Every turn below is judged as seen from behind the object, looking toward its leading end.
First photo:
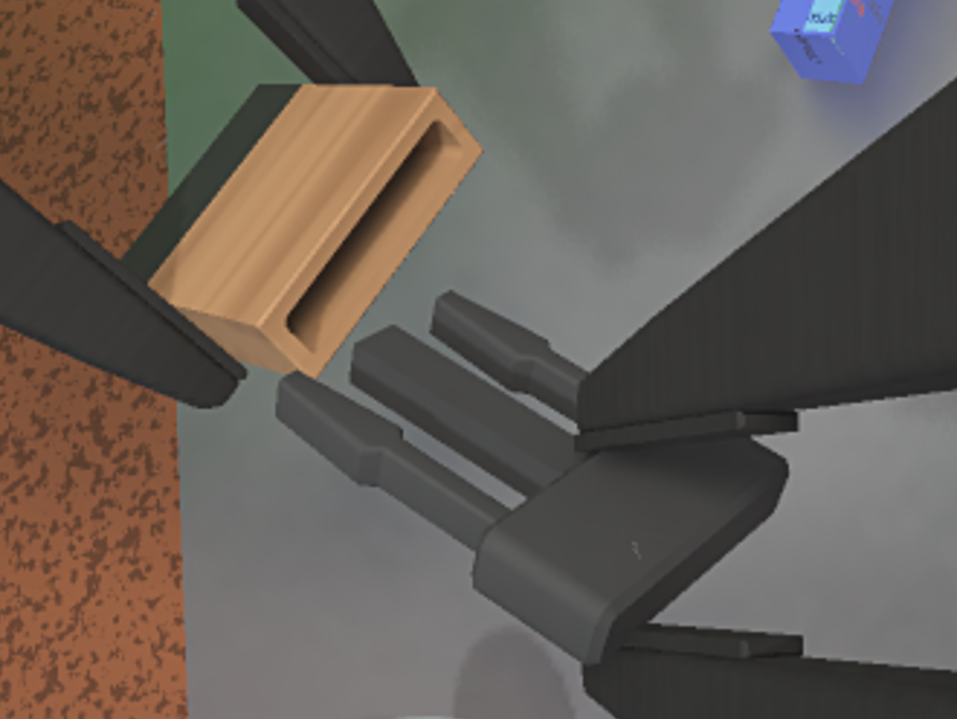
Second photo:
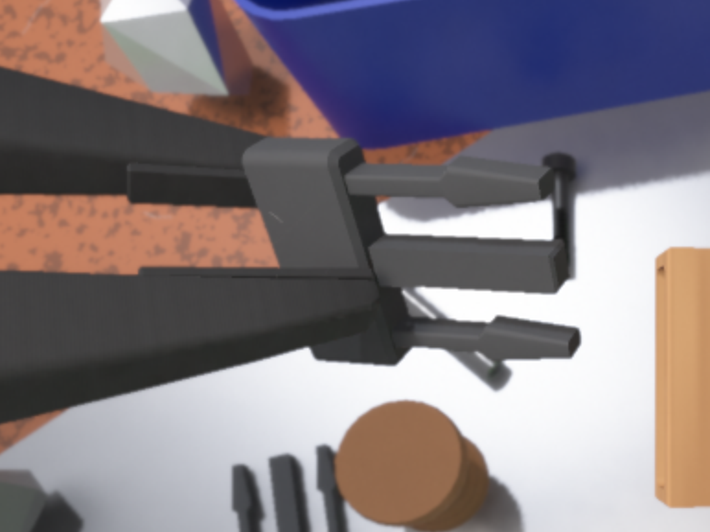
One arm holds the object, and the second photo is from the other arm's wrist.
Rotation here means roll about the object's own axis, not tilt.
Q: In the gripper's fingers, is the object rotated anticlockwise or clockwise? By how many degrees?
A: anticlockwise, 30.4°
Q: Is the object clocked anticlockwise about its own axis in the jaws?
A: yes
